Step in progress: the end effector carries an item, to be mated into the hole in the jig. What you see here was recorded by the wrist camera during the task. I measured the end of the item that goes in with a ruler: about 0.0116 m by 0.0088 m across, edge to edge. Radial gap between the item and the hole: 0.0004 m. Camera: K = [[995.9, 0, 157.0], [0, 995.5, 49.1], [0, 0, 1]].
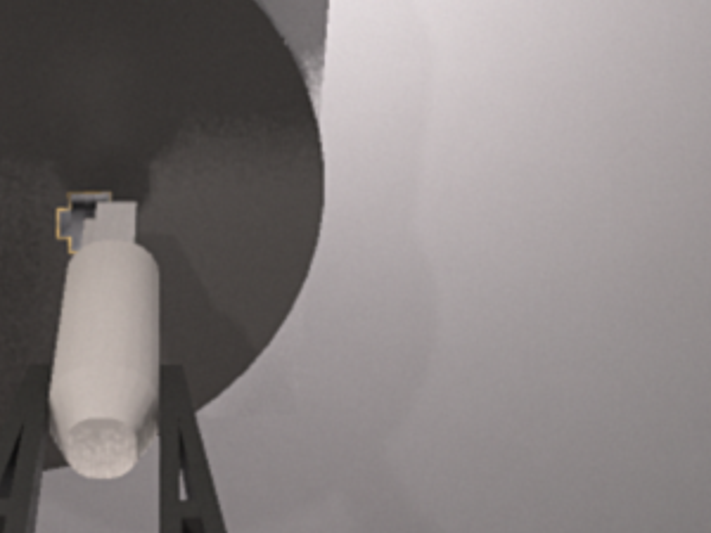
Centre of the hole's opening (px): [90, 222]
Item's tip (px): [116, 230]
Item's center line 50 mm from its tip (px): [101, 443]
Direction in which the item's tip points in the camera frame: [0.00, -0.38, 0.93]
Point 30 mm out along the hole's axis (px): [92, 324]
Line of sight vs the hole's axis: 31.9°
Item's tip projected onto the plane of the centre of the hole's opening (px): [114, 200]
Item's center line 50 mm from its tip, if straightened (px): [129, 443]
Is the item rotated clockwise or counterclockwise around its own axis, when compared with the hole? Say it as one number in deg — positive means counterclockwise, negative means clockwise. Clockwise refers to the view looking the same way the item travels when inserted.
0.0
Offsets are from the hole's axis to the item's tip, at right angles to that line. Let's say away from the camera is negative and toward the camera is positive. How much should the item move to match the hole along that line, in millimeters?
-5 mm
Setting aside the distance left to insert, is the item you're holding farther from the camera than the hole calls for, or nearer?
Nearer
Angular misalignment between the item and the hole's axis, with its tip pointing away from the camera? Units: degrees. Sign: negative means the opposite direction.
0.0
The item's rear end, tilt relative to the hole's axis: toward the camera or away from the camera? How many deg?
0.0°
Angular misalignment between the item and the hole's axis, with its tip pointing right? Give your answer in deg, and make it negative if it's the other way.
4.1
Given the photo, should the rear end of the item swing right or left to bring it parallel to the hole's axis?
Right
